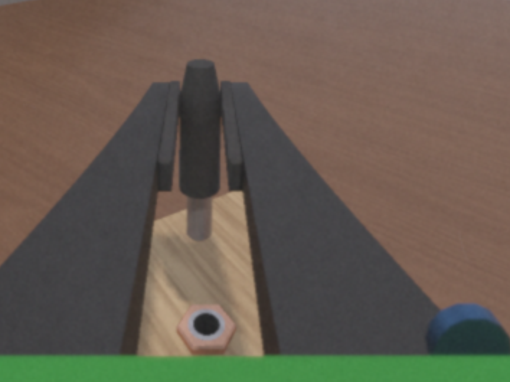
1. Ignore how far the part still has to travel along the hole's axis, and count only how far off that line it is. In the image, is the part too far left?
Yes
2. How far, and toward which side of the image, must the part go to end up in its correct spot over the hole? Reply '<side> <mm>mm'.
right 2.0mm
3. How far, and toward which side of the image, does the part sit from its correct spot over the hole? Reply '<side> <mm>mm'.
left 2.0mm
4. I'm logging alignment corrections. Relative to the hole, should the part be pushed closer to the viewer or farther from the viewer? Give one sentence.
It should be pushed closer to the viewer.
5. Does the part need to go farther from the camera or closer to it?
Closer to the camera, by 1.1 mm.
